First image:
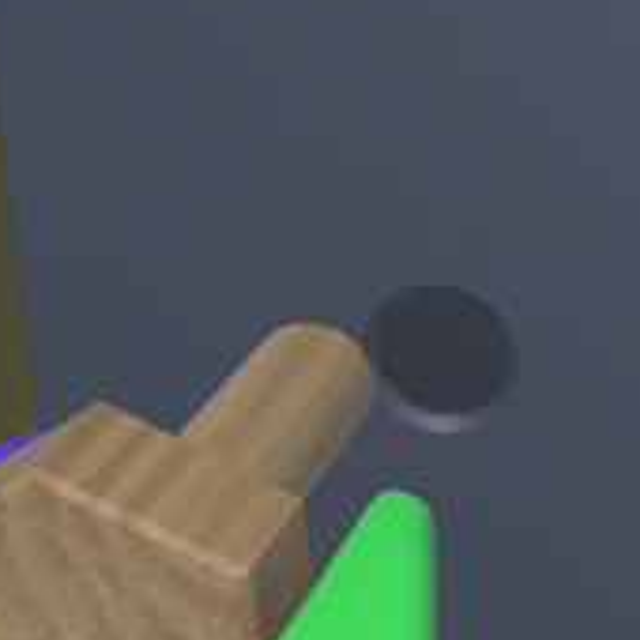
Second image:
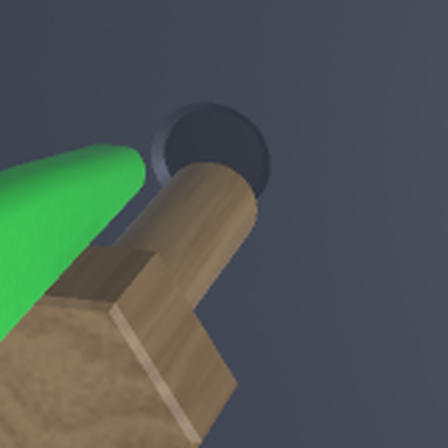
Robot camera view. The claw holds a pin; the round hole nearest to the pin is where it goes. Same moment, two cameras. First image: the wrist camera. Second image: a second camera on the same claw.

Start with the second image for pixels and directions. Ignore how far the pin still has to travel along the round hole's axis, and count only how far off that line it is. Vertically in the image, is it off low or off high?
High
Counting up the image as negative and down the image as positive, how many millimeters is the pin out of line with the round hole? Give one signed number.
-1.7 mm
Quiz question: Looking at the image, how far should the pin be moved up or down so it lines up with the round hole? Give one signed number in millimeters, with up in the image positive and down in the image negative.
-1.7 mm
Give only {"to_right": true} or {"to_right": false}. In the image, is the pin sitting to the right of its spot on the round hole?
{"to_right": true}
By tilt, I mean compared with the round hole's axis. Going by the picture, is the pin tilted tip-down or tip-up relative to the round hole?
tip-up
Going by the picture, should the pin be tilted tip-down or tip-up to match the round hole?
tip-down
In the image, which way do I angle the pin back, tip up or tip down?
Tip down
